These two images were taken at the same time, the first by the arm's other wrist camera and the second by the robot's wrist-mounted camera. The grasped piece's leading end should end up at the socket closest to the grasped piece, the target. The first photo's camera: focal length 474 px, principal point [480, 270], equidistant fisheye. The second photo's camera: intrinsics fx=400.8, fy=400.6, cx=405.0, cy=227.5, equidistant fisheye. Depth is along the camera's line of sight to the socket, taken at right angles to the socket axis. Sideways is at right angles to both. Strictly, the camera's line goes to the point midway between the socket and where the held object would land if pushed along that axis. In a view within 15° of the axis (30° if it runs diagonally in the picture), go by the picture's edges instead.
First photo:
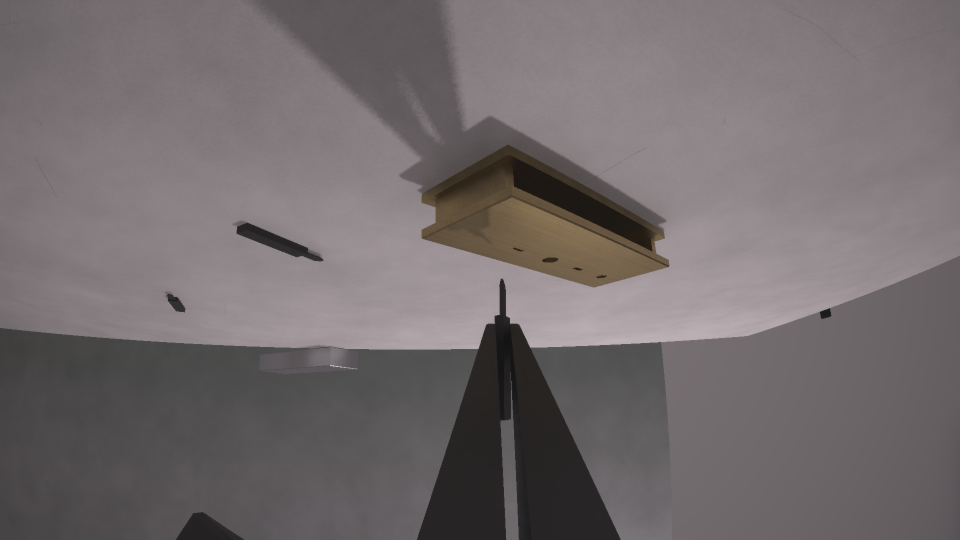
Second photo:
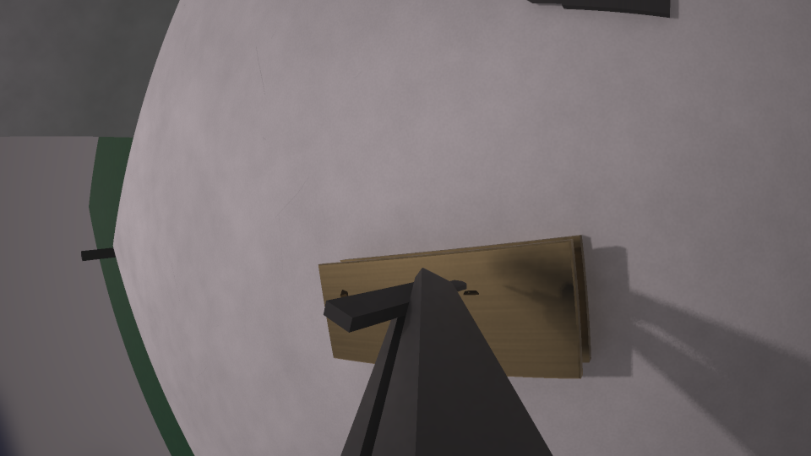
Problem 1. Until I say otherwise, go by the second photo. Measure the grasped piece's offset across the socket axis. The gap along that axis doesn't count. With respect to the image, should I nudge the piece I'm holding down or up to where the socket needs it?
down
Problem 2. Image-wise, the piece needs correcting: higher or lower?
Lower
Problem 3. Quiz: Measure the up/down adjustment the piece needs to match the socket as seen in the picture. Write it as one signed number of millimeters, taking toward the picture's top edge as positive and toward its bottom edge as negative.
-2.9 mm
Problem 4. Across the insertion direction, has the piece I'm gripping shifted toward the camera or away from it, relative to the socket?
It has shifted toward the camera.
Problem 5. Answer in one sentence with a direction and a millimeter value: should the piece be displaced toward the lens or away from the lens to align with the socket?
It should be displaced 4.1 mm away from the lens.
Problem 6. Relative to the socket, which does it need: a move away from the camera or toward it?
away
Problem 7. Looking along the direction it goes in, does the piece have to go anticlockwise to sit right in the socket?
Yes
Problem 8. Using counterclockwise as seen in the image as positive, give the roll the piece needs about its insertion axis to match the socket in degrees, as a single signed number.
25
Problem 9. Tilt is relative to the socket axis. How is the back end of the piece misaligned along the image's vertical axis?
Tilted up
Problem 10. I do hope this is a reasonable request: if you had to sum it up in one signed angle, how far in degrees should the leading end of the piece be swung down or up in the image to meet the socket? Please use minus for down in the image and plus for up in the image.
+3°
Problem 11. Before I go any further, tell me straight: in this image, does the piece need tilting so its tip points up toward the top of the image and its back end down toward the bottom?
Yes
